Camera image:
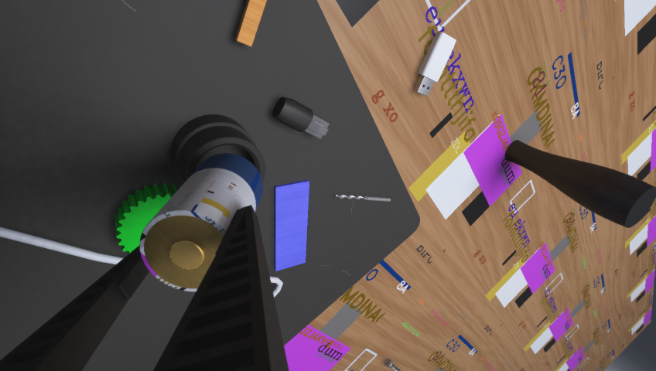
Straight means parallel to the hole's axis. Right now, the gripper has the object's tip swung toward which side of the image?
Right
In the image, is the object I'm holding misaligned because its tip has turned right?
Yes
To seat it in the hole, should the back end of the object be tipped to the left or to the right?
right
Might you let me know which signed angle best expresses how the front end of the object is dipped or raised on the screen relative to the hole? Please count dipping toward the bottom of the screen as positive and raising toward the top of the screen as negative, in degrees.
+7.6°
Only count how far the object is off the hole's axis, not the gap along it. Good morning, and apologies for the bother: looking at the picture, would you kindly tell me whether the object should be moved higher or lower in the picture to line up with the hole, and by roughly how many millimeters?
Lower, by 5.3 mm
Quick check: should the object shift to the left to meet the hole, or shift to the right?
It should shift to the right.
